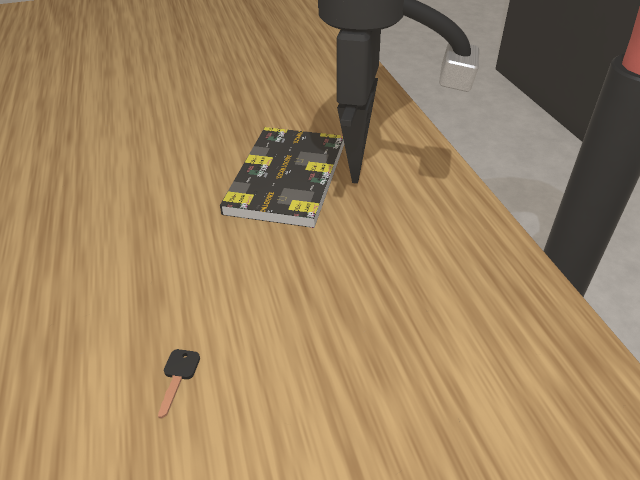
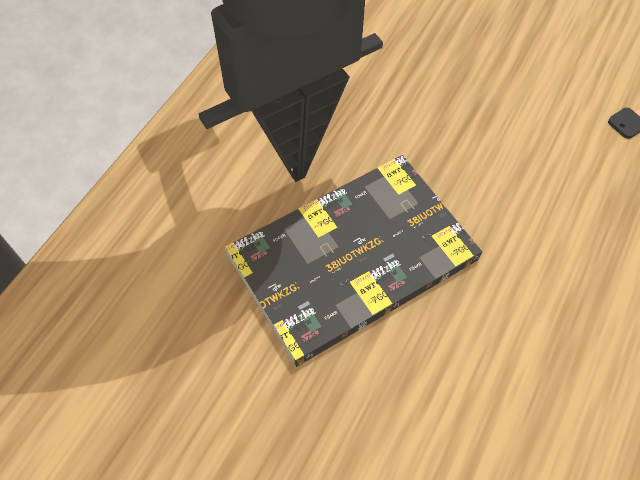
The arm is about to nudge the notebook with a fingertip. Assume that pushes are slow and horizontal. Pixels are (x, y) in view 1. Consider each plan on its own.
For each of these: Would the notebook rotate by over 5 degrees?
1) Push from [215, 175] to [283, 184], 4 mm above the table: Yes.
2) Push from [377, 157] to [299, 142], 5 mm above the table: Yes.
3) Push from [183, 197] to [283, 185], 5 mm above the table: Yes.
